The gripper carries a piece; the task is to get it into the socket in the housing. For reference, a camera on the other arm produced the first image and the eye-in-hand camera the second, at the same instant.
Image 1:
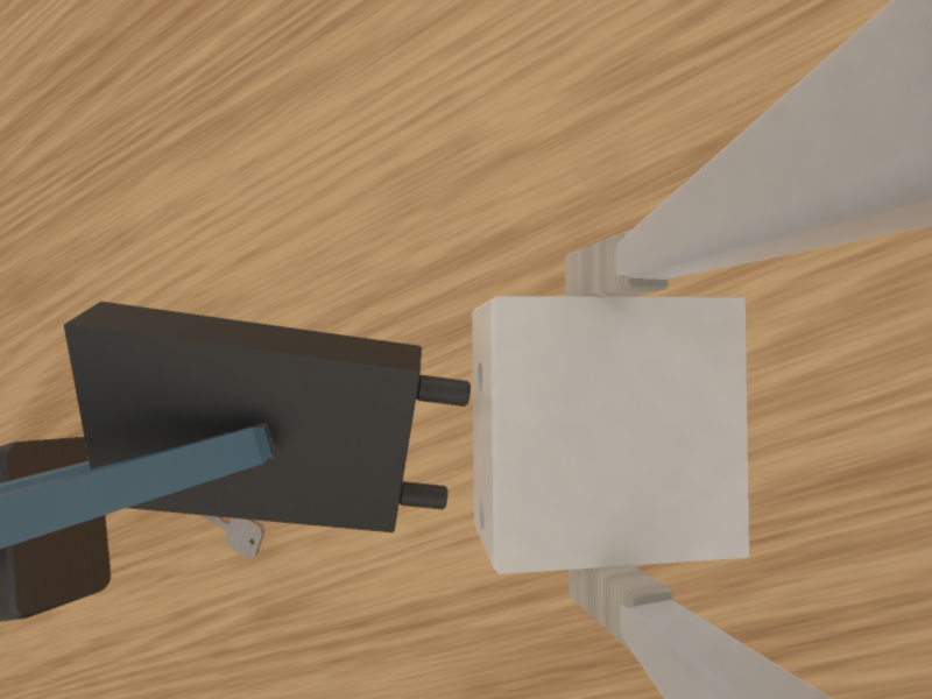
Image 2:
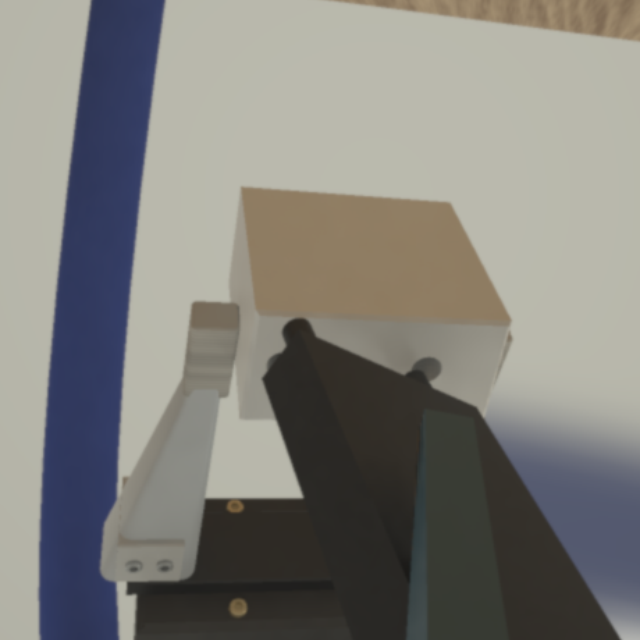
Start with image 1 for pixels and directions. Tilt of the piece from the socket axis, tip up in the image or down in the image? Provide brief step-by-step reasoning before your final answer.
Tip at [457, 448]
50 mm back along its center line: [239, 423]
If it were straight, that would be at [236, 456]
The difference has a component of 32.4 px up in the image
At about 4.5 px/mm, that's 32.4 / 4.5 = 7.2 mm
Its rear end leans asin(7.2 / 50) = 8° that way, so its tip points down in the image
Final answer: down

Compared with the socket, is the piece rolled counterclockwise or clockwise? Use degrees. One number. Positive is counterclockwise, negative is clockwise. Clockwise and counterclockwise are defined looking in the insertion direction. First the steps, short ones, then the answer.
Across its tip, its midline runs from [444, 506] to [471, 383]
Matched to the socket, that would run from [446, 525] to [467, 372]
So it's rolled about 28° clockwise
Final answer: -28

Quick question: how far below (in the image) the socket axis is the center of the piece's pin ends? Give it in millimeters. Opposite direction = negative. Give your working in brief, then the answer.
Tip at [457, 448], socket at [480, 445]
Gap along the axis ≈ 4.7 mm
Pushed straight in, it lands at [476, 448]
Its miss has a component of 2.5 px down in the image
Scale that way ≈ 4.37 px/mm
Offset = 2.5 / 4.37 = 0.6 mm
Final answer: 0.6

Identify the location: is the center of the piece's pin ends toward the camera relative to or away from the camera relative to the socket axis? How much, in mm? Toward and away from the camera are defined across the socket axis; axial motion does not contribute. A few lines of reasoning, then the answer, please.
Image 1: tip at [457, 448], socket at [480, 445]
Image 2: tip at [356, 354], socket at [355, 367]
Let g be the gap along the axis, d the offset away from image 1's camera, and s the offset downward in image 1
s ≈ 0.6 mm
In image 1 it looks 5.7 mm out along the axis: 0.99 g + 0.16 d = 5.7
In image 2 it looks -2.4 mm out along the axis: 0.63 g - 0.76 d - 0.14 s = -2.4
Solving: g = 4.6 mm, d = 6.9 mm
Final answer: away, 6.9 mm

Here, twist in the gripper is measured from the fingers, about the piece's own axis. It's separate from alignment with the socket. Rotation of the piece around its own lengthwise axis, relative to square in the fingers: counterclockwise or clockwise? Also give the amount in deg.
clockwise, 28°
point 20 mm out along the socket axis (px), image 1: [391, 448]
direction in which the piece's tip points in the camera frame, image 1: [0.98, 0.14, 0.12]
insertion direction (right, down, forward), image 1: [0.99, -0.01, 0.13]
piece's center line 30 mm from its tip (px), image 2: [407, 458]
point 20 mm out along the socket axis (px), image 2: [372, 432]
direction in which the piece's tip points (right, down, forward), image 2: [-0.32, -0.47, 0.82]
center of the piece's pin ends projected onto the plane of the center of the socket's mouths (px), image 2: [352, 341]
